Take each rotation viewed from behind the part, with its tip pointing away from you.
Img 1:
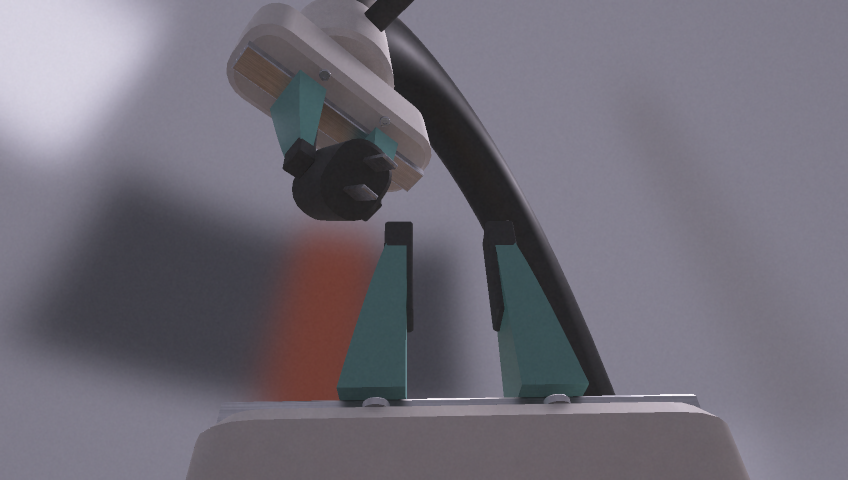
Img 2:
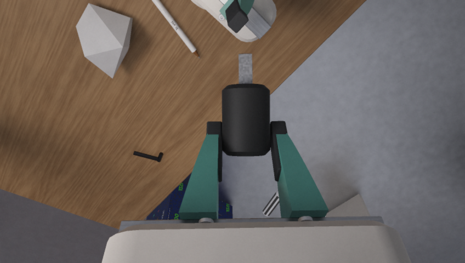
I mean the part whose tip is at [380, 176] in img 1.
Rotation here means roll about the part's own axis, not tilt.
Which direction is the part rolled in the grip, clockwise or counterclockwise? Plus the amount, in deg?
Counterclockwise, 6°
